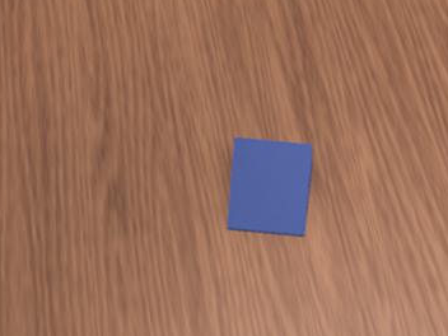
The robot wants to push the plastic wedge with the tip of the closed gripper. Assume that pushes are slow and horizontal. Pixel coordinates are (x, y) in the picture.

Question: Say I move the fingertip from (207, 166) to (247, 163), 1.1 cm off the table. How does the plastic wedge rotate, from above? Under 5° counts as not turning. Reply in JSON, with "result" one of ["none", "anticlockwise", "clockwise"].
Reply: {"result": "clockwise"}
